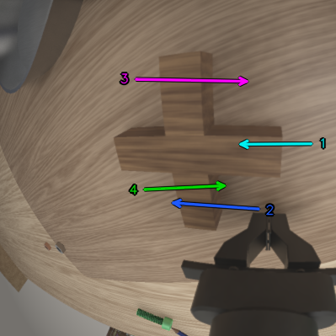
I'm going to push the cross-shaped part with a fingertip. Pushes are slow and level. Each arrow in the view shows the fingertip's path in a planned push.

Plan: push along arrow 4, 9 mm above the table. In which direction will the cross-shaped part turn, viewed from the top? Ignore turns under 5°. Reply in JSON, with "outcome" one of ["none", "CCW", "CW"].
{"outcome": "CCW"}

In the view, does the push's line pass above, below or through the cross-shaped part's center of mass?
Below it

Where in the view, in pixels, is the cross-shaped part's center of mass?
[192, 148]

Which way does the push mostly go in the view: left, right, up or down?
right

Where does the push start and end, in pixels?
From [144, 189] to [224, 185]
